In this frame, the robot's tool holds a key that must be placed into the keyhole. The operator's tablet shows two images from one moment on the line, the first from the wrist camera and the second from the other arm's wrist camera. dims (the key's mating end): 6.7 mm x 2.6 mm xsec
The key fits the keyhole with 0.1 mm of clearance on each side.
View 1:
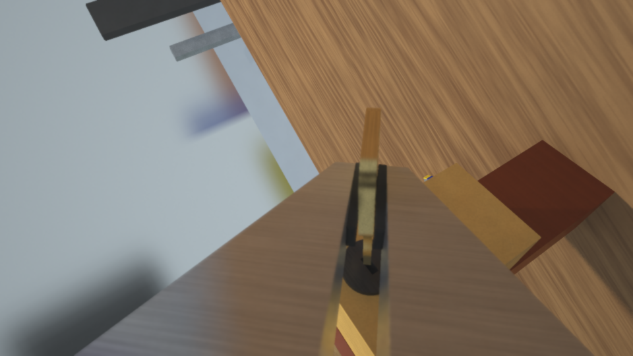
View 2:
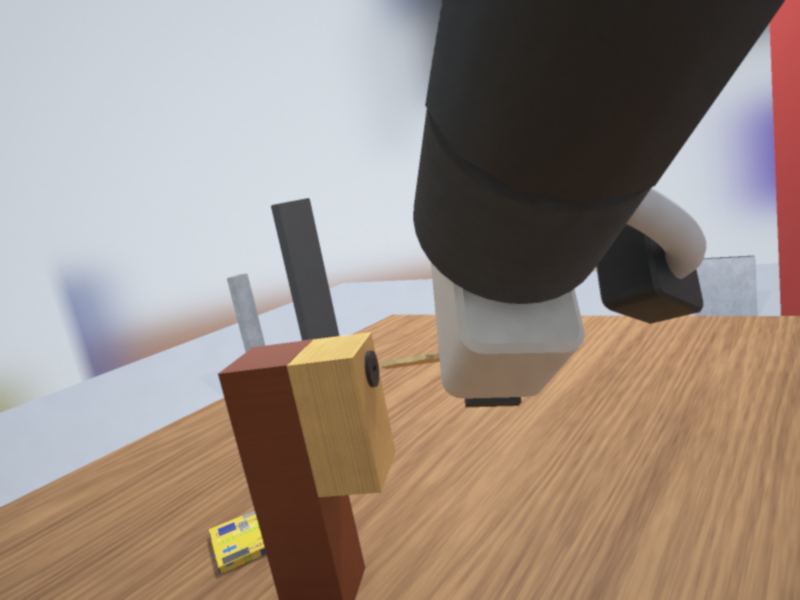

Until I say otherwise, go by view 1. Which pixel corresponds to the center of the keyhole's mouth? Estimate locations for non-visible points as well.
[369, 264]
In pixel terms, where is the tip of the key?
[367, 262]
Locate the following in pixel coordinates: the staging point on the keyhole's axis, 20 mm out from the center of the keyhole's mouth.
[374, 238]
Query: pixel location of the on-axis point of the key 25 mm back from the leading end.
[368, 219]
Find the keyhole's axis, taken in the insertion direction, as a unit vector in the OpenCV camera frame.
[0.04, 0.59, 0.80]
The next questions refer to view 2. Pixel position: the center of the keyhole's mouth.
[374, 368]
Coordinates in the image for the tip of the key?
[381, 365]
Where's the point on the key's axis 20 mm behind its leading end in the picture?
[417, 360]
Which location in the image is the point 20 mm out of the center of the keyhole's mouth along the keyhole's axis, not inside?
[410, 364]
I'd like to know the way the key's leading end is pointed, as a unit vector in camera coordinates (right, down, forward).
[-0.98, 0.15, 0.10]
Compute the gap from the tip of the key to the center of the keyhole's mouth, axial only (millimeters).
3.9
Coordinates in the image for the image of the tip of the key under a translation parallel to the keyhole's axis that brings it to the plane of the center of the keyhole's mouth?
[374, 366]
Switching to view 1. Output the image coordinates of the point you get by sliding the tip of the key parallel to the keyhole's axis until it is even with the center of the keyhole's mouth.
[366, 266]
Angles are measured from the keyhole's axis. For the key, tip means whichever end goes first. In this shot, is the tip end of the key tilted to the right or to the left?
It's tilted to the right.
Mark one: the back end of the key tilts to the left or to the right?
left
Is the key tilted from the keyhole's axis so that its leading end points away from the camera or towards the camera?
towards
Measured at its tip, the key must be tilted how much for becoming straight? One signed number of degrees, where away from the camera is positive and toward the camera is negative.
+5°
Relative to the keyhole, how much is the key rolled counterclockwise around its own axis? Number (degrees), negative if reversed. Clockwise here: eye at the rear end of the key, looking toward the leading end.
-41
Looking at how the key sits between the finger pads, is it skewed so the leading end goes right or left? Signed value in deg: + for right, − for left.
2
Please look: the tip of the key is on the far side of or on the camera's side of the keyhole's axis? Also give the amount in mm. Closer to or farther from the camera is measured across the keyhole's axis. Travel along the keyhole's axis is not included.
0.9 mm to the camera's side
